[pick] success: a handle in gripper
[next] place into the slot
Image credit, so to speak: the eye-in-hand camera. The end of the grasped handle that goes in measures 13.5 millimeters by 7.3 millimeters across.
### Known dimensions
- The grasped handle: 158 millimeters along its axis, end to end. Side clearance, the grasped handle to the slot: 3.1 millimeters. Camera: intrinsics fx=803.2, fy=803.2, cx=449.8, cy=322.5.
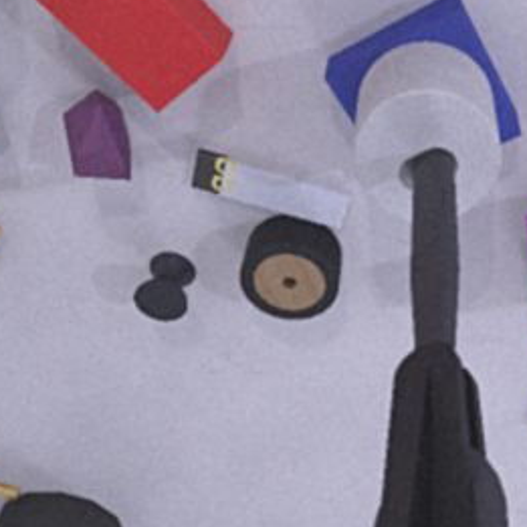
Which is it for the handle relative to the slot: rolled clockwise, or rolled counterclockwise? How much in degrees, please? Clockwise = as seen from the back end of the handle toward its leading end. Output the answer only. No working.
clockwise, 2 degrees

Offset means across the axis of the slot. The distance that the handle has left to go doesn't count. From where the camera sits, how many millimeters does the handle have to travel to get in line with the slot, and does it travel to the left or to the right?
1.8 mm, to the left

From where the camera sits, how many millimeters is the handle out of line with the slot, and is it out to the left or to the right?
1.8 mm, to the right

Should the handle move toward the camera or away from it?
away

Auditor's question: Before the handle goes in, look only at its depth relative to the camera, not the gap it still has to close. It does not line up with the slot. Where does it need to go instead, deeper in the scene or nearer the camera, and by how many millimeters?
Deeper in the scene, 4.1 mm

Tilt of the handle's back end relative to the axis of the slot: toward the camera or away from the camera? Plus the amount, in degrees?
toward, 2 degrees

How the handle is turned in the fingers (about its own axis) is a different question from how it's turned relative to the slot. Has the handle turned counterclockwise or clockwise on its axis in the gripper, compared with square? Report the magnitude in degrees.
clockwise, 2 degrees

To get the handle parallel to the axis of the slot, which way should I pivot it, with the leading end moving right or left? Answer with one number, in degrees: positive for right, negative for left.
-1
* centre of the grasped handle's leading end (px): [433, 163]
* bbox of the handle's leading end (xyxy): [421, 154, 446, 171]
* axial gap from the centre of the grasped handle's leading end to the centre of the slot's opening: 0.28 cm
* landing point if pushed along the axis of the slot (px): [433, 158]
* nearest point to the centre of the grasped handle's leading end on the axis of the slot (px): [428, 174]
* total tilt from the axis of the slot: 2 degrees
